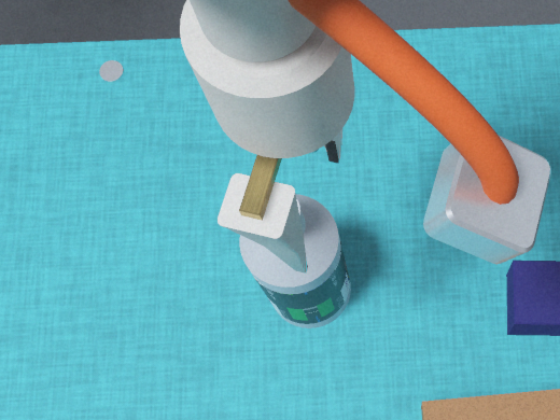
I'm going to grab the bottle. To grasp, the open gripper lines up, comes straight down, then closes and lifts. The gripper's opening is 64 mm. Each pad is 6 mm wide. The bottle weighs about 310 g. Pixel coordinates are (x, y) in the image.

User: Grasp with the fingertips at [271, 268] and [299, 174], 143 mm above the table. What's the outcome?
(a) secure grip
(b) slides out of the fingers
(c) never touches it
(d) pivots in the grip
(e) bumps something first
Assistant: a
